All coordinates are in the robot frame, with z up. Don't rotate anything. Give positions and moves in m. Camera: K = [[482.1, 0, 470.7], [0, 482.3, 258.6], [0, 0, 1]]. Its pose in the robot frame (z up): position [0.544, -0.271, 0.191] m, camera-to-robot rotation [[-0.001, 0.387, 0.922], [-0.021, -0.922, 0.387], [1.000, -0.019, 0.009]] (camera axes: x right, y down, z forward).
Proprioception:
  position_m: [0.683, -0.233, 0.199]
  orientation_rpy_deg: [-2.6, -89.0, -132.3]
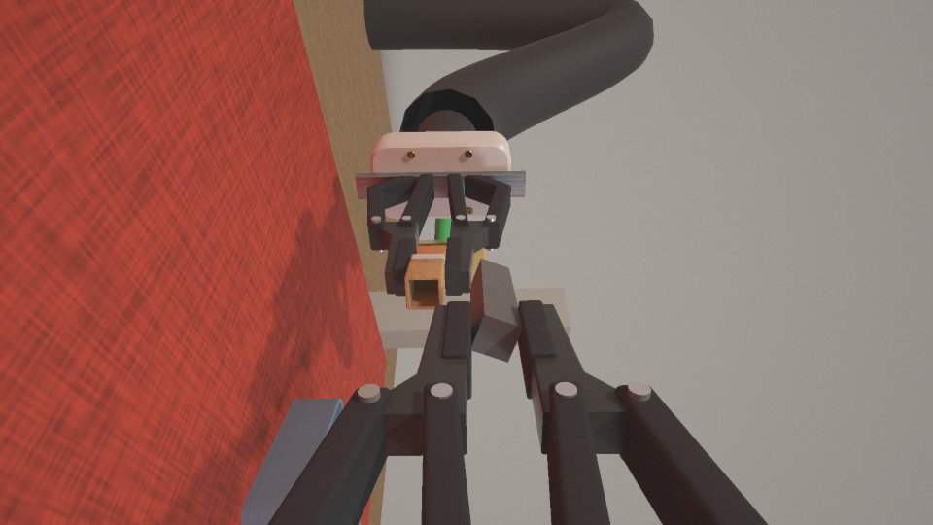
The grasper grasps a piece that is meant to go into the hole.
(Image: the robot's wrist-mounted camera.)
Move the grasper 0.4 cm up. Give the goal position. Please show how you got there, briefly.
Now at [0.683, -0.233, 0.199]
Move by [0.000, 0.000, 0.004]
x: 0.683 + 0.000 = 0.683
y: -0.233 + 0.000 = -0.233
z: 0.199 + 0.004 = 0.203
So: [0.683, -0.233, 0.203]

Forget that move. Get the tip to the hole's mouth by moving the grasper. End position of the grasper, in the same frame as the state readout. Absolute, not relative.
[0.692, -0.236, 0.174]
